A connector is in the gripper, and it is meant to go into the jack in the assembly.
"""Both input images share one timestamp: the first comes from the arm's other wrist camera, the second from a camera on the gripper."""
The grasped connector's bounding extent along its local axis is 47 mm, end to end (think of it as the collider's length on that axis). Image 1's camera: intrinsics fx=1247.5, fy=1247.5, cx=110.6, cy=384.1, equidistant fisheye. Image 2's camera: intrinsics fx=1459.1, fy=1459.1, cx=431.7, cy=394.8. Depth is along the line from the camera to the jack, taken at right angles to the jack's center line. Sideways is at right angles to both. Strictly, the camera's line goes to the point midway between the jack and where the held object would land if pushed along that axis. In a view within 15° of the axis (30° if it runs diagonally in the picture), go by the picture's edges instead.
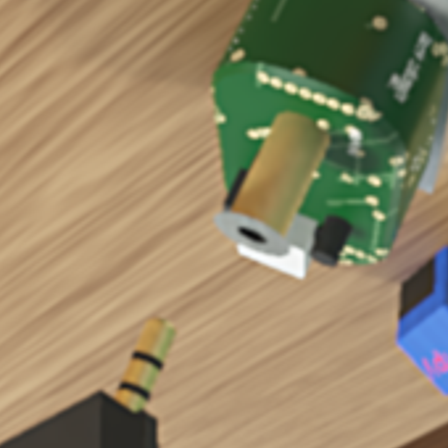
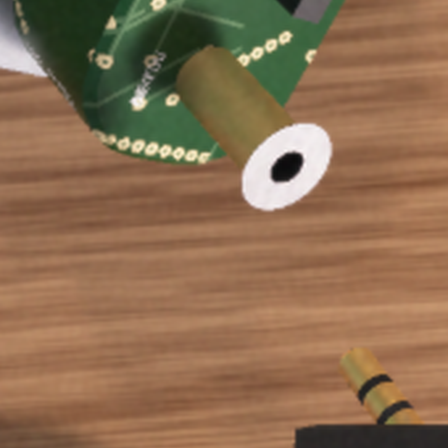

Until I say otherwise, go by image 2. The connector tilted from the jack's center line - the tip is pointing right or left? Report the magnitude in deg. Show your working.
Tip at (351, 357)
10 mm back along its center line: (407, 432)
If it were straight, that would be at (413, 430)
The difference has a component of 5.9 px left
At about 11.24 px/mm, that's 5.9 / 11.24 = 0.5 mm
Its back end leans asin(0.5 / 10) = 3° that way, so its tip points right
So: right, 3°

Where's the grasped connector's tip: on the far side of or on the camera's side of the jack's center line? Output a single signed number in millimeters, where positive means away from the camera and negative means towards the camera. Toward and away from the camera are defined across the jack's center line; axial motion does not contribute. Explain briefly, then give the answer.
Image 2: tip at (351, 357), jack at (286, 167)
Image 1: tip at (163, 323), jack at (252, 235)
Let g be the gap along the axis, d the offset away from image 2's camera, and s the offset to the right in image 2
s ≈ -7.0 mm
In image 2 it looks 16.8 mm out along the axis: 0.78 g + 0.63 d + 0.02 s = 16.8
In image 1 it looks -4.3 mm across the axis (right is positive): -0.96 d - 0.29 s = -4.3
Solving: g = 16.4 mm, d = 6.6 mm
So: 6.6
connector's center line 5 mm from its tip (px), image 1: (145, 365)
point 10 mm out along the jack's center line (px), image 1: (216, 309)
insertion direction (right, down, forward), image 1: [0.44, -0.88, 0.20]
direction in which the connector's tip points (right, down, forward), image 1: [0.39, -0.89, 0.24]
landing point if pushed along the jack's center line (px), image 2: (259, 248)
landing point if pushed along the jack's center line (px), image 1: (228, 192)
